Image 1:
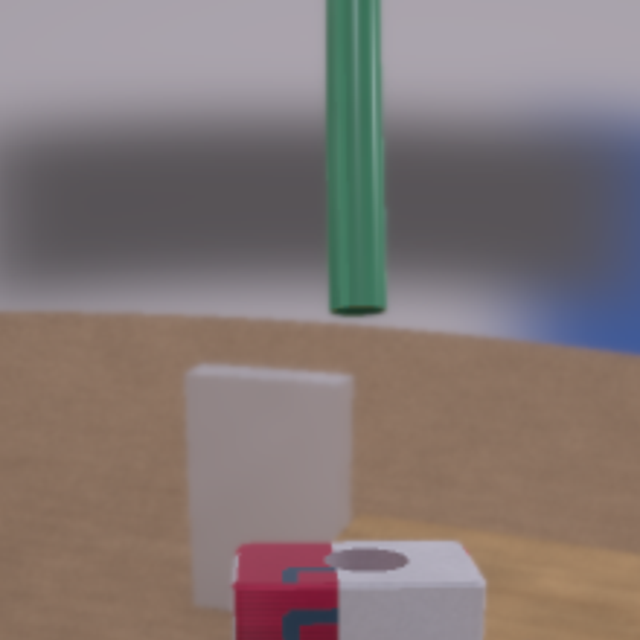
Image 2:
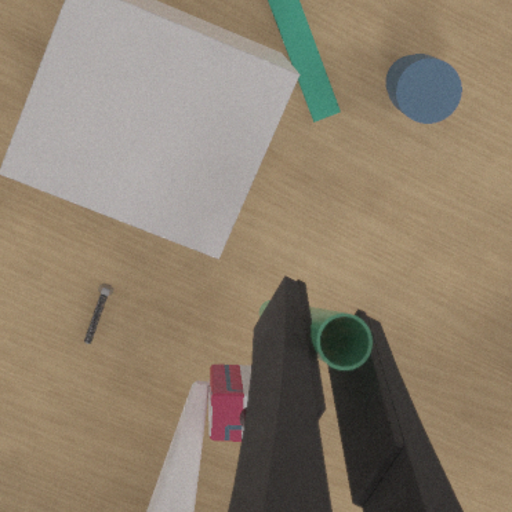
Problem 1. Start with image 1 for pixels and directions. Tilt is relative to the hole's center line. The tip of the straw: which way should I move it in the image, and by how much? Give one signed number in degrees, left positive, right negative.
3°

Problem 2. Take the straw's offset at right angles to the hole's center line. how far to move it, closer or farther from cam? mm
closer, 47 mm

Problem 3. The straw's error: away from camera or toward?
Away from the camera.

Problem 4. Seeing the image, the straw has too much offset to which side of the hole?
The left

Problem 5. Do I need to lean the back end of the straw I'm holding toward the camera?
Yes.
